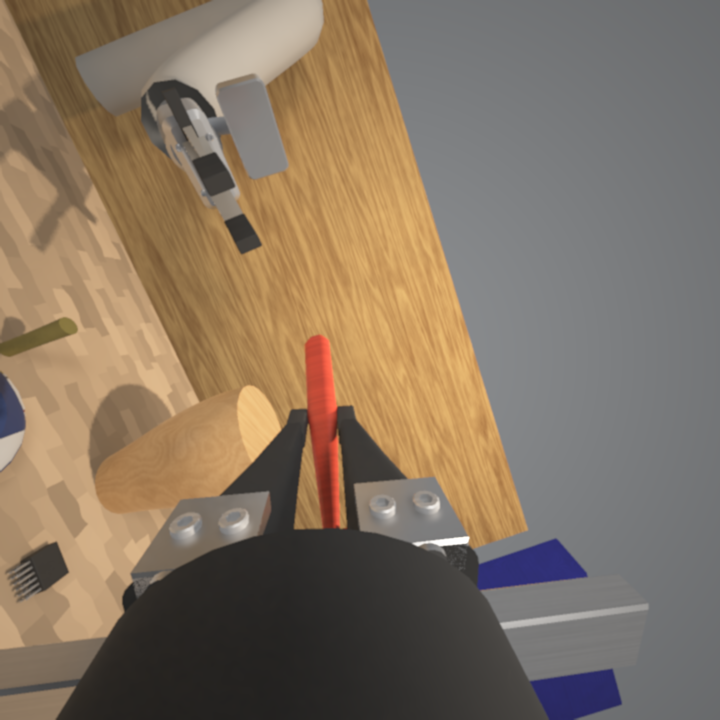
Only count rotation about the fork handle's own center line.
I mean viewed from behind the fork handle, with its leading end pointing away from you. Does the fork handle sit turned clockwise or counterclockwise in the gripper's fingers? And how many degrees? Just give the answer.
Counterclockwise, 16.2°

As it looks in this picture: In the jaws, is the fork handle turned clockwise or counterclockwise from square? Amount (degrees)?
Counterclockwise, 16.2°

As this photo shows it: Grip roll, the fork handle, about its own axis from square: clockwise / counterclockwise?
Counterclockwise

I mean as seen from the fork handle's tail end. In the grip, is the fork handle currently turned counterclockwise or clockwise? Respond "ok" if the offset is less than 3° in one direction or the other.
Counterclockwise
